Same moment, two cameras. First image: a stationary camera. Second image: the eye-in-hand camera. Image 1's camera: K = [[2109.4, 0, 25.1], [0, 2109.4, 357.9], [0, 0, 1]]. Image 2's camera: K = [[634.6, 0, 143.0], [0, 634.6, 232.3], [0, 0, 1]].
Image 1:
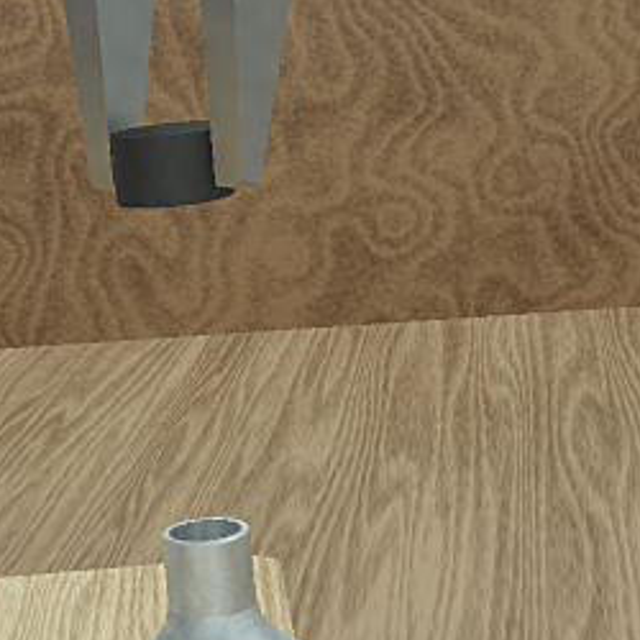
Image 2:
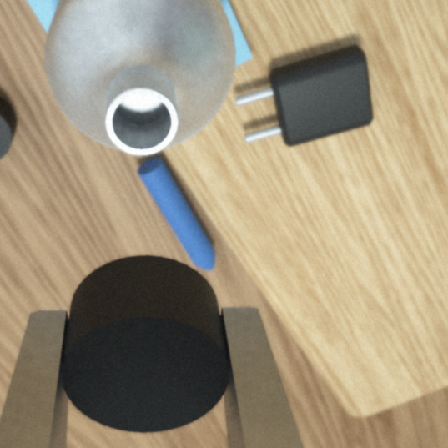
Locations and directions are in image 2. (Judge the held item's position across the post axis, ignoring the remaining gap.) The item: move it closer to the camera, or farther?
Closer
